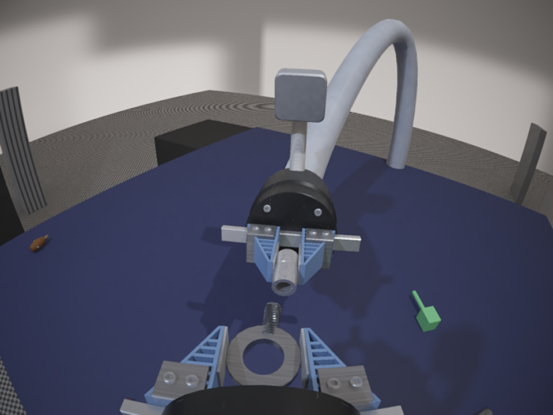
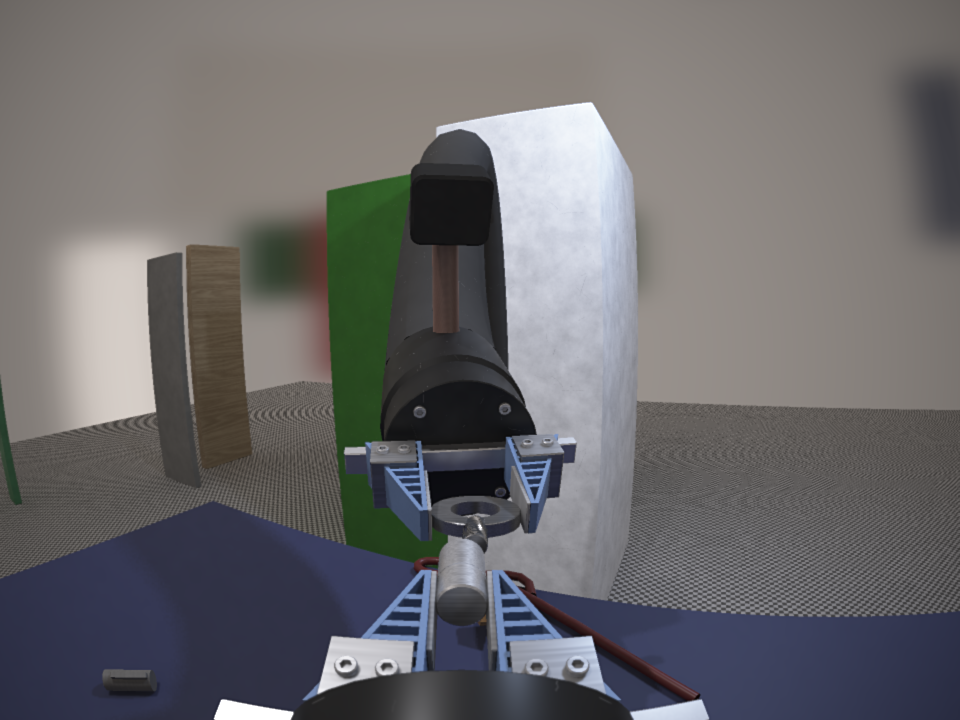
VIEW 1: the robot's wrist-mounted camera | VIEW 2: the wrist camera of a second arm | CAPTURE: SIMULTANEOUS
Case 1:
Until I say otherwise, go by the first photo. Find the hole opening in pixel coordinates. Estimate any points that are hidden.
[283, 287]
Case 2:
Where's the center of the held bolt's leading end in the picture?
[273, 306]
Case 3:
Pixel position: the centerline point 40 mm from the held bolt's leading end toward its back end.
[258, 383]
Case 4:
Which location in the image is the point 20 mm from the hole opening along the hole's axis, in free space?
[279, 319]
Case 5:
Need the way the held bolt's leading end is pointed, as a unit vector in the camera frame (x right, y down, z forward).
[0.17, -0.57, 0.80]
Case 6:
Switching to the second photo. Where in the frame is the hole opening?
[461, 558]
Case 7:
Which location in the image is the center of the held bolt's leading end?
[474, 546]
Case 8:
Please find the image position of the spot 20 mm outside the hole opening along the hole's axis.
[461, 527]
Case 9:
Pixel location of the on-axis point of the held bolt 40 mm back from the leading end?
[475, 504]
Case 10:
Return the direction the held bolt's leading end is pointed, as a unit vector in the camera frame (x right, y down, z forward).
[-0.03, 0.03, -1.00]
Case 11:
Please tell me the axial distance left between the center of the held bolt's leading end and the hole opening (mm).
11 mm
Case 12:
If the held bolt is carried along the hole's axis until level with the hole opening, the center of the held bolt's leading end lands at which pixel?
[475, 564]
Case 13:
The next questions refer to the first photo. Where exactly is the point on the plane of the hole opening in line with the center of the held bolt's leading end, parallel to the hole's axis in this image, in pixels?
[276, 289]
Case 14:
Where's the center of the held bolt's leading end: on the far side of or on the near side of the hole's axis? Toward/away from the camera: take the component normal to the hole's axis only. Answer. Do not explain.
far side
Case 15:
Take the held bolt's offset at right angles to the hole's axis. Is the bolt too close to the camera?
No.
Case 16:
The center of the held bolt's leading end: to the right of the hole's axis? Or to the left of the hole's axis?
left
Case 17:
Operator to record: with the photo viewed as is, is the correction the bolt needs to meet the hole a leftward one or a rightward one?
Rightward
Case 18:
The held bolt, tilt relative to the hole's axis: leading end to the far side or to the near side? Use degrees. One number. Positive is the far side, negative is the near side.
-4.8
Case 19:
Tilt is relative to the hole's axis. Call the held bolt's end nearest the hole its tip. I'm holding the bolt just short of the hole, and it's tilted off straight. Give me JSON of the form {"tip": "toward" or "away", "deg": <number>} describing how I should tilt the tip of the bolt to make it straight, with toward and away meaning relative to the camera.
{"tip": "away", "deg": 4.8}
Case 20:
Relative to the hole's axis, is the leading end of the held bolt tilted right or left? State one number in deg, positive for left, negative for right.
-1.5
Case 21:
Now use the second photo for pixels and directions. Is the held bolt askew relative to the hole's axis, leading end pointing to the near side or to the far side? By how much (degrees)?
near side, 4.7 degrees
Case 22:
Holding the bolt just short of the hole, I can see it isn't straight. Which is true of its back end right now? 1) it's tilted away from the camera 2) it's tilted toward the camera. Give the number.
1
